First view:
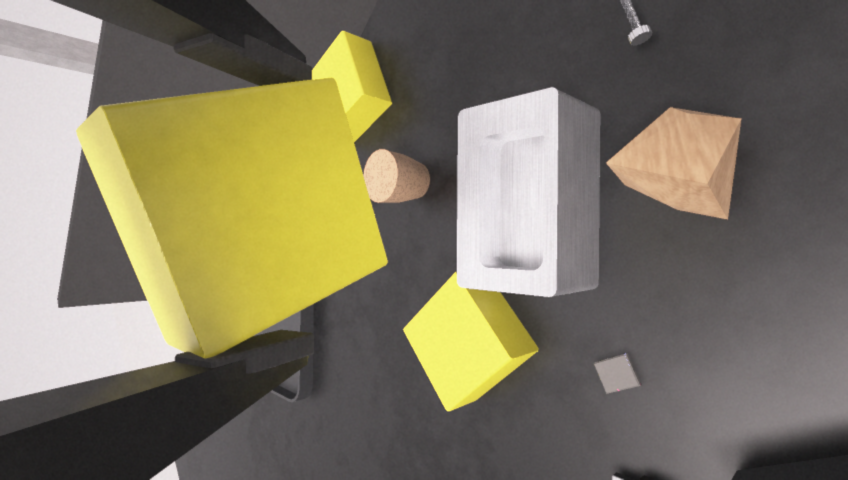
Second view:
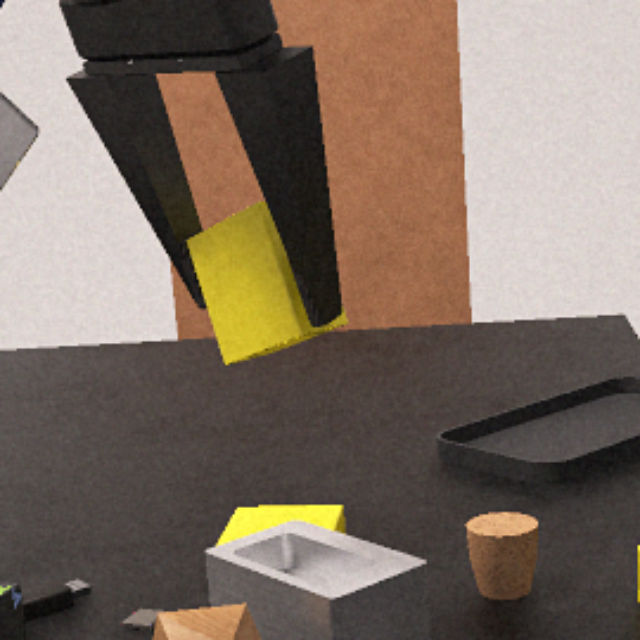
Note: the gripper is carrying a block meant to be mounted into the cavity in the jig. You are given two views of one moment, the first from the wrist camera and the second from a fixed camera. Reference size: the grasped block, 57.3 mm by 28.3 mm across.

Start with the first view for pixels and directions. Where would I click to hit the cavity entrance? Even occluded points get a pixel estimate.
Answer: (509, 200)
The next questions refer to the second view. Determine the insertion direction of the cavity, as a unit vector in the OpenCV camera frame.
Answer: [0.08, 0.96, 0.26]
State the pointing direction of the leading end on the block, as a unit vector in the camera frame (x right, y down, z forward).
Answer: [0.30, 0.95, 0.00]
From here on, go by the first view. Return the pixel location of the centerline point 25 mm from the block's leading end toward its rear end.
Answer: (265, 202)
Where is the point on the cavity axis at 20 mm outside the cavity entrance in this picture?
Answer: (483, 197)
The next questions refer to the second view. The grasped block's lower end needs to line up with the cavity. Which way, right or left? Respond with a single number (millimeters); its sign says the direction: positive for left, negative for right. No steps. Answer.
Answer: 0
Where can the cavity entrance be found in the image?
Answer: (303, 557)
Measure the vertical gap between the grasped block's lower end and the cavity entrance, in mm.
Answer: 98
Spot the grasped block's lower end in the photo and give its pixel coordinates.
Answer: (285, 344)
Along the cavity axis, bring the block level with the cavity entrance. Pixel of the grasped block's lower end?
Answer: (302, 557)
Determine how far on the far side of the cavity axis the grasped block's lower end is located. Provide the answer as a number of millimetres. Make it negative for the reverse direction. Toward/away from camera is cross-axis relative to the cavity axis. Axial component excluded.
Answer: 0
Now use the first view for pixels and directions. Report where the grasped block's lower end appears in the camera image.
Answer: (335, 180)
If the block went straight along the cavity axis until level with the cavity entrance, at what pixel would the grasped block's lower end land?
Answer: (510, 199)
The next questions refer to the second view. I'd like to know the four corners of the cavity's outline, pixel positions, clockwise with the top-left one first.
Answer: (227, 552), (288, 531), (381, 562), (319, 586)
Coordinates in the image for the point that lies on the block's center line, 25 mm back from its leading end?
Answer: (268, 289)
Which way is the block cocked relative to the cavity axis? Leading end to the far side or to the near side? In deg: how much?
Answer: 15.4° to the near side
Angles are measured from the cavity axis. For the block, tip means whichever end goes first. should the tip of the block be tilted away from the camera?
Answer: yes
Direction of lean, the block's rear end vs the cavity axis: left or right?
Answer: left
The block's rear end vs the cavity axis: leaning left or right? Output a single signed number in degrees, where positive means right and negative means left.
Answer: -12.8
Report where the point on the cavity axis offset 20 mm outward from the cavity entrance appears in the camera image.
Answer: (299, 515)
